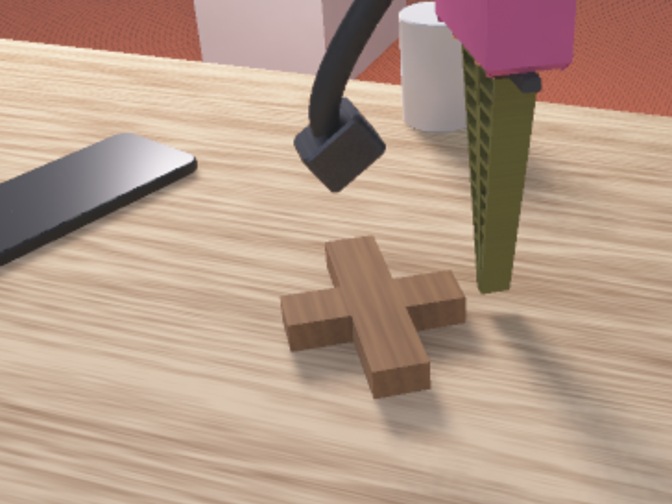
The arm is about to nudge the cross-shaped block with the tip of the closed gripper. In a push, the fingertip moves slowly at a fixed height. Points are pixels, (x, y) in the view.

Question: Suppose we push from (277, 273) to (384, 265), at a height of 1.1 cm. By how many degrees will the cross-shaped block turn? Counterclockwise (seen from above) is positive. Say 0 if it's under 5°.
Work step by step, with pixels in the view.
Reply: In the view, it goes mostly right.
The center of mass is at (373, 309). Projected to the push's height, it's at (373, 304).
The push's line passes above the center of mass.
Pushing right, above the center of mass, turns it clockwise.
Answer: -28
